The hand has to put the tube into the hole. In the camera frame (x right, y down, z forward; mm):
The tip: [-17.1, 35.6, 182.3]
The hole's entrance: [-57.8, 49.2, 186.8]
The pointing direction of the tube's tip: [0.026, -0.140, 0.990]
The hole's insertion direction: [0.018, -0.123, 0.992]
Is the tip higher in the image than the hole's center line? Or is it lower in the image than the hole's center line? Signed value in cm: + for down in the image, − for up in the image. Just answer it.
-1.41

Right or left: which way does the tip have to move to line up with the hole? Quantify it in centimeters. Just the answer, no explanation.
left, 4.07 cm

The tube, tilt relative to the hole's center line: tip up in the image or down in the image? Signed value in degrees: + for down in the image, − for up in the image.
-1

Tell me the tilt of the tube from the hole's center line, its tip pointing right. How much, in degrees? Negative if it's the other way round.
0
